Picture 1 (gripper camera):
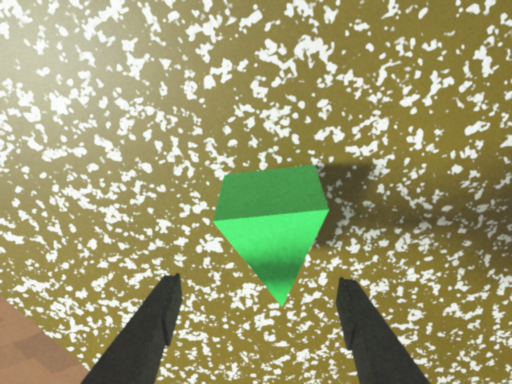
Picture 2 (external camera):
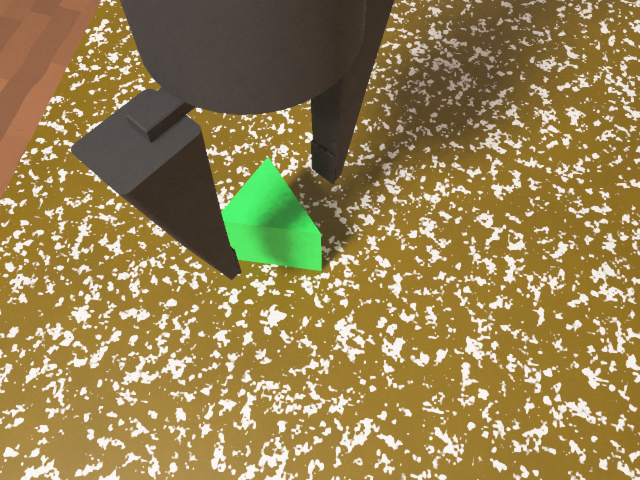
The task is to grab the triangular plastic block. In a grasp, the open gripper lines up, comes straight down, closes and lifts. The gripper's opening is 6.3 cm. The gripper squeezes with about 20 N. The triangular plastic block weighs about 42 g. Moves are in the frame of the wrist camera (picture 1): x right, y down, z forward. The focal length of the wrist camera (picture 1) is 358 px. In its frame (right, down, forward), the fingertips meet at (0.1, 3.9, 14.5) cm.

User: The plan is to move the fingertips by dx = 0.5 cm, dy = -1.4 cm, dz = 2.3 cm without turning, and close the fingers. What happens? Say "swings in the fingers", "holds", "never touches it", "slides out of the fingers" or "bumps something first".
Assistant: holds

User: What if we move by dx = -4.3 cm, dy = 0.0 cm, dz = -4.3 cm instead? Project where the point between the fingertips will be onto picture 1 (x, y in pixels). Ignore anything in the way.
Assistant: (109, 327)

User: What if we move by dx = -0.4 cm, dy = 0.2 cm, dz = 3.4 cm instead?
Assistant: (249, 273)
